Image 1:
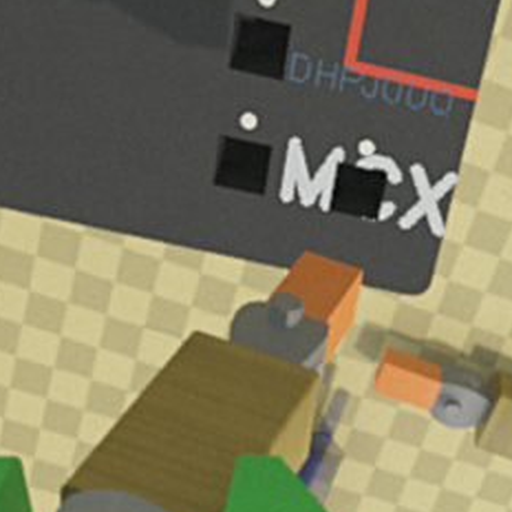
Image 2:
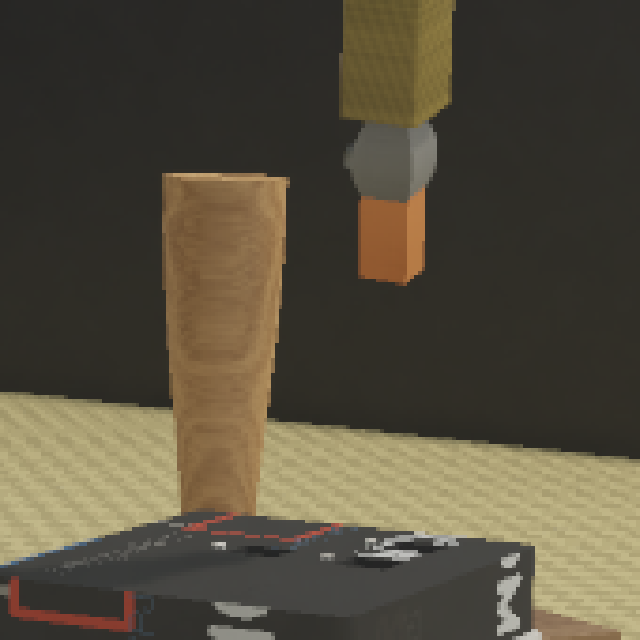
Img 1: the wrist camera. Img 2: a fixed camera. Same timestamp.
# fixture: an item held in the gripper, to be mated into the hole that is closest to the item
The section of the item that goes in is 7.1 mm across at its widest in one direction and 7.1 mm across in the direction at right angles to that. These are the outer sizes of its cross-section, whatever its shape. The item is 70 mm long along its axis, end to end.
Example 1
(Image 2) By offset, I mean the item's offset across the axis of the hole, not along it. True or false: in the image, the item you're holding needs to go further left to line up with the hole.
False
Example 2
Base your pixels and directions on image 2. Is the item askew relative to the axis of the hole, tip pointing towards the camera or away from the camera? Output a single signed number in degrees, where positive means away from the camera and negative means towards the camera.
16.3
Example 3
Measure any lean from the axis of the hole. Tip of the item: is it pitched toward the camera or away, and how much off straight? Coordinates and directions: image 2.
Away, 16.3°
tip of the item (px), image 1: (330, 285)
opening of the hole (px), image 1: (357, 191)
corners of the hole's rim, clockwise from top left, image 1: (336, 160), (389, 172), (378, 221), (327, 210)
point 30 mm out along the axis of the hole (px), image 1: (345, 283)
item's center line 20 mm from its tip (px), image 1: (267, 373)
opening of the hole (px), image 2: (414, 547)
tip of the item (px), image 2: (391, 273)
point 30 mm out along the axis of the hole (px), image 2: (418, 337)
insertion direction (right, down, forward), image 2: [-0.02, 1.00, -0.03]
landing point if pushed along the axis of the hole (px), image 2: (385, 546)
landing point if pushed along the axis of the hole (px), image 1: (349, 164)
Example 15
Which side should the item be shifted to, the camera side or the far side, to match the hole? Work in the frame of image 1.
The far side, 3.7 mm.
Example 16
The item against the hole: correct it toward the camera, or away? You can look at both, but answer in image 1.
away
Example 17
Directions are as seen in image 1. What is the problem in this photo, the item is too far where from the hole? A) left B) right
A
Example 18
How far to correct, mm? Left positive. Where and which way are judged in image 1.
-1.7 mm
